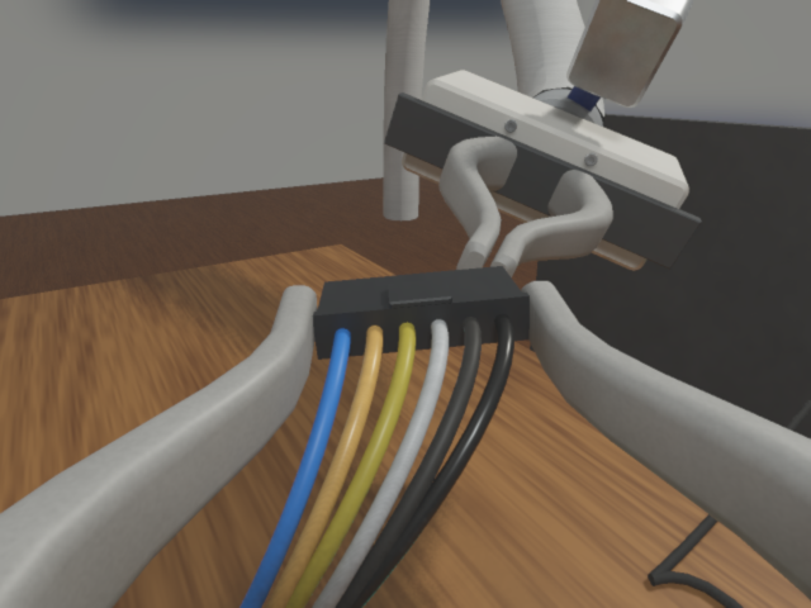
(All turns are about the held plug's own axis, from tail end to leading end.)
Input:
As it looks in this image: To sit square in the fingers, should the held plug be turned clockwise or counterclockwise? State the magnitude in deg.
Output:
4° clockwise
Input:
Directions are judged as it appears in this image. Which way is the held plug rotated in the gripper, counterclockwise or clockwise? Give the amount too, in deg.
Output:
4° counterclockwise
